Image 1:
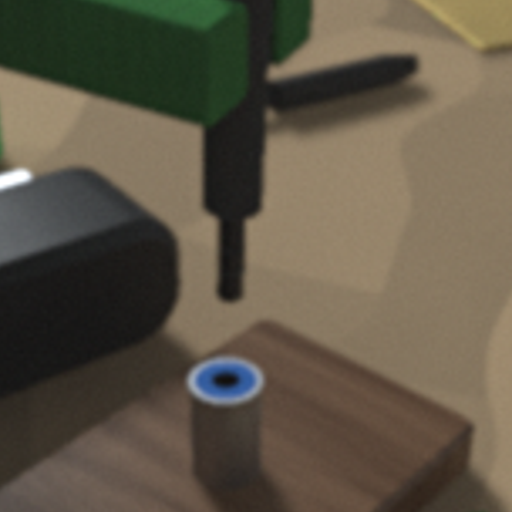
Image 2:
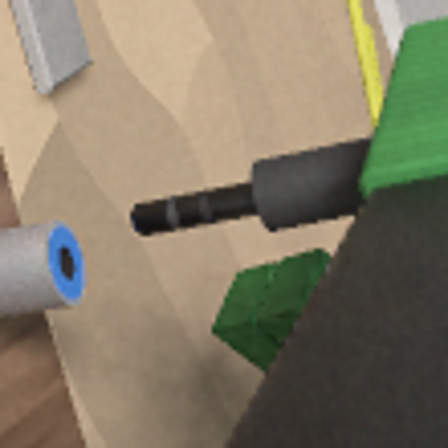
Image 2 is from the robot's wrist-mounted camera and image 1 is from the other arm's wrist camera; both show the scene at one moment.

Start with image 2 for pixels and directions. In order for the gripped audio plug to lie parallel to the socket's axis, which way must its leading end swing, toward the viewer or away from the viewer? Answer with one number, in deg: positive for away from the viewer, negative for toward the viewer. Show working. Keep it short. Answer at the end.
If it were straight, the gripped audio plug would be seen about 67° from end-on
It's seen about 69° from end-on
Its back end leans 69 - 67 = 2° away from the viewer, so its leading end points toward the viewer
Answer: 2
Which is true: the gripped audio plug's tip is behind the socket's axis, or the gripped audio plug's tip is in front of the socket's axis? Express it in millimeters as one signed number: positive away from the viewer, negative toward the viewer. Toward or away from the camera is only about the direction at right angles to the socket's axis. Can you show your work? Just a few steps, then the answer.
Image 2: leading end at (135,221), socket at (66,263)
Image 1: leading end at (230,297), socket at (225,380)
Let g be the gap along the axis, d the offset away from image 2's camera, and s the offset downward in image 2
s ≈ -3.1 mm
In image 2 it looks 7.8 mm out along the axis: 0.9 g + 0.45 d = 7.8
In image 1 it looks 10.5 mm out along the axis: 0.79 g - 0.48 d - 0.38 s = 10.5
Solving: g = 10.1 mm, d = -2.8 mm
Answer: -2.8
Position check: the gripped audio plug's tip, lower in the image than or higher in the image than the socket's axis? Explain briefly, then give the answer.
Leading end at (135,221), socket at (66,263)
Gap along the axis ≈ 10.1 mm
Pushed straight in, it lands at (49,236)
Its miss has a component of 29.1 px toward the top of the picture
Scale that way ≈ 9.51 px/mm
Offset = 29.1 / 9.51 = 3.1 mm
Answer: higher
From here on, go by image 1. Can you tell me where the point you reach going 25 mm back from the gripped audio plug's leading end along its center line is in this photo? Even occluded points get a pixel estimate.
(234,124)
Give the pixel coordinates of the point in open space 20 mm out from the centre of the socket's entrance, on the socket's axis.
(224,249)
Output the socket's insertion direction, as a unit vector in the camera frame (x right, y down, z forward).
[-0.11, 0.81, 0.57]
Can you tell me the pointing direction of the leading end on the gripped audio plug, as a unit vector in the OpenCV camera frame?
[-0.14, 0.80, 0.59]
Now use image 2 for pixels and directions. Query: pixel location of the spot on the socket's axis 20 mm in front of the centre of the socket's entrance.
(239,232)
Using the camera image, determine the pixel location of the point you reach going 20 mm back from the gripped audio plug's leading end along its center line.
(321,184)
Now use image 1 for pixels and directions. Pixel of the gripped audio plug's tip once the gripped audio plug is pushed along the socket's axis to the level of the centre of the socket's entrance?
(230,361)
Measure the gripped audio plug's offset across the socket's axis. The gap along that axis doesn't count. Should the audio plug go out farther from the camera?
No
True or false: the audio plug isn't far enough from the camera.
False
